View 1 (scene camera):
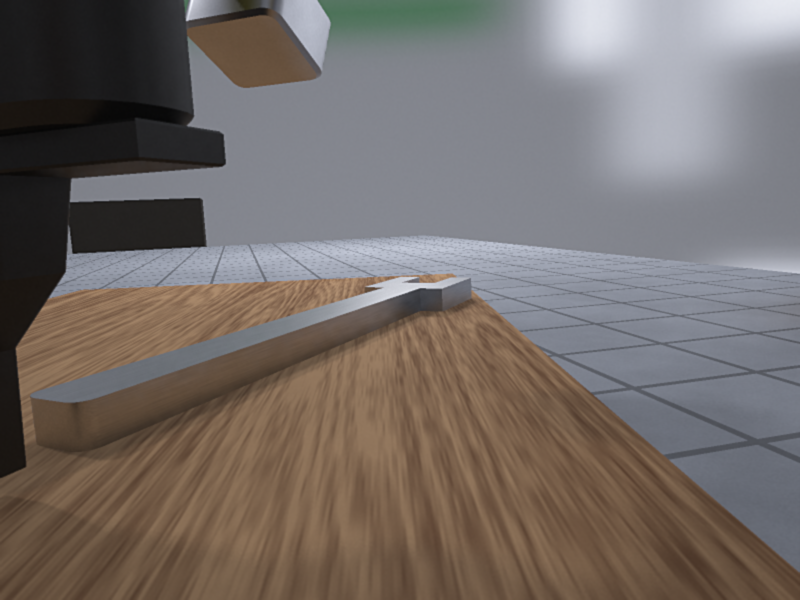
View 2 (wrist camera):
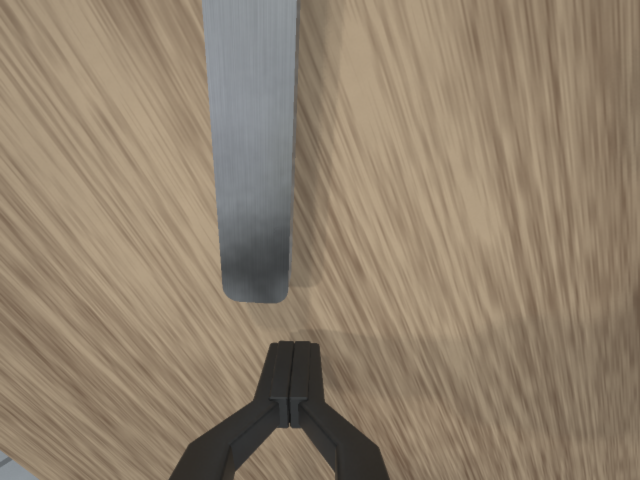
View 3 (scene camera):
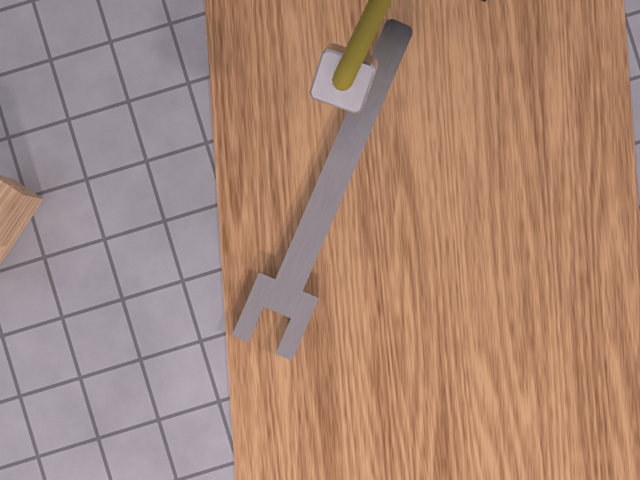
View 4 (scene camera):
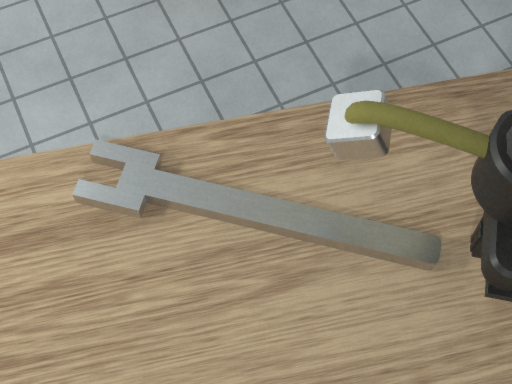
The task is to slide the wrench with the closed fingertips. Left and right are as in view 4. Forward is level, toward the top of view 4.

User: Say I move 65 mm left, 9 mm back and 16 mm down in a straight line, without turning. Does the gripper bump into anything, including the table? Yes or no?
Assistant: Yes
